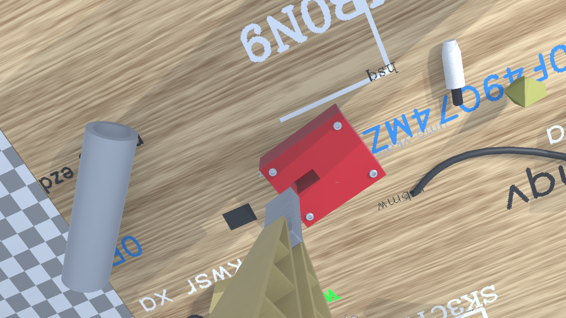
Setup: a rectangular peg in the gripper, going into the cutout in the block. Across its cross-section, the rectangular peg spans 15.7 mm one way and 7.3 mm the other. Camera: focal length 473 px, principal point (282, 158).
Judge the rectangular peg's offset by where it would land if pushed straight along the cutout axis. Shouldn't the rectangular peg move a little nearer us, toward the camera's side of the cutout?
No

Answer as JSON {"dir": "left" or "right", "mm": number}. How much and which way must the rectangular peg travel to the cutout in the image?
{"dir": "right", "mm": 13}

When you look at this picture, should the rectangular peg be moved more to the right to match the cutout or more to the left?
right
